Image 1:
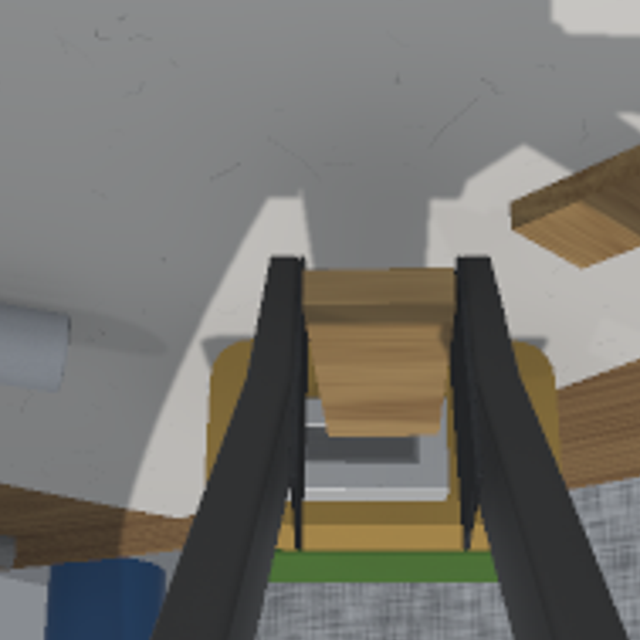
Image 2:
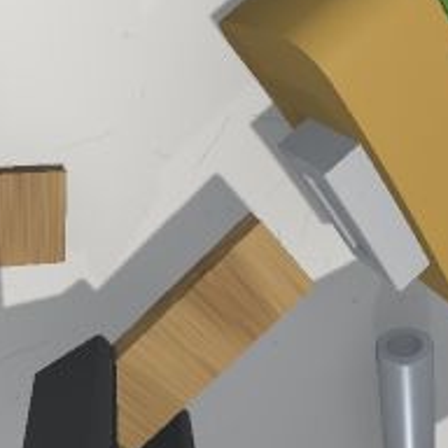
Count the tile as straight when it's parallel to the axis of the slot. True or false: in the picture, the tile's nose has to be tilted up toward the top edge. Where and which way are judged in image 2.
False
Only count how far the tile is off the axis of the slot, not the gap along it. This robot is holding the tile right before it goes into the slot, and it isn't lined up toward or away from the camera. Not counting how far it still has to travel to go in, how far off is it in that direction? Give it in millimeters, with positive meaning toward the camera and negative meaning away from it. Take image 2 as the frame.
+3 mm
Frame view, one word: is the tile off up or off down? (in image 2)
up
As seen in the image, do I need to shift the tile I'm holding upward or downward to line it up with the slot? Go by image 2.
downward
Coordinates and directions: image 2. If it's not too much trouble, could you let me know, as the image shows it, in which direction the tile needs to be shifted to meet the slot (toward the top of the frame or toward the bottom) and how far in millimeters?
Toward the bottom of the frame, 3 mm
